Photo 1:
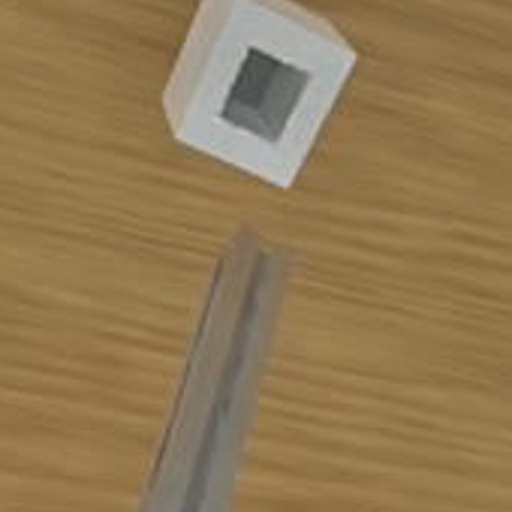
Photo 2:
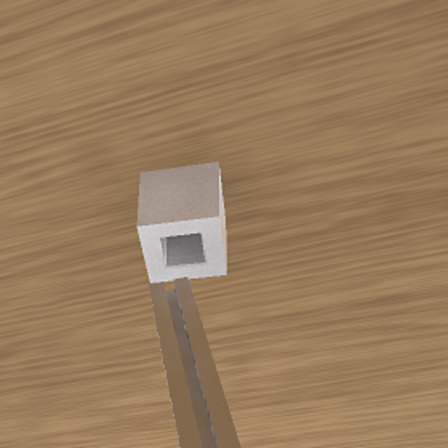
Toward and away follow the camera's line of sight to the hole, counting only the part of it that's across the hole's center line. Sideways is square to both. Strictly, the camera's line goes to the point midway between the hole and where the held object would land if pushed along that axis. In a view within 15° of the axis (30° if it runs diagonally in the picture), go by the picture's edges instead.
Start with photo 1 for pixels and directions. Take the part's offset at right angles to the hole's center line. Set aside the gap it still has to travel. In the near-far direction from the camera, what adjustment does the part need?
Move it nearer the camera.
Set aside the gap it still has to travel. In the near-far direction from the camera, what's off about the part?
It's too far from the camera.
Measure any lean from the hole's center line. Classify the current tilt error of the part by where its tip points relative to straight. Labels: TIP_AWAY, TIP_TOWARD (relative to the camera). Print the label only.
TIP_TOWARD
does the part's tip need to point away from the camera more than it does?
yes
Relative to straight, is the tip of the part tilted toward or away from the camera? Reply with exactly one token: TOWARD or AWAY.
TOWARD
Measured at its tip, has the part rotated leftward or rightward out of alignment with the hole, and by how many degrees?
Rightward, 26°
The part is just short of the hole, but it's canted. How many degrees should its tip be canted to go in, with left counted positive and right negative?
+26°
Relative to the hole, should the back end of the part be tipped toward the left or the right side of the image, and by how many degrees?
Toward the right side, 26 degrees
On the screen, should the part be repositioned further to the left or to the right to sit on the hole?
It should be repositioned further to the right.
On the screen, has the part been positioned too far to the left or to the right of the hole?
It has been positioned too far to the left.
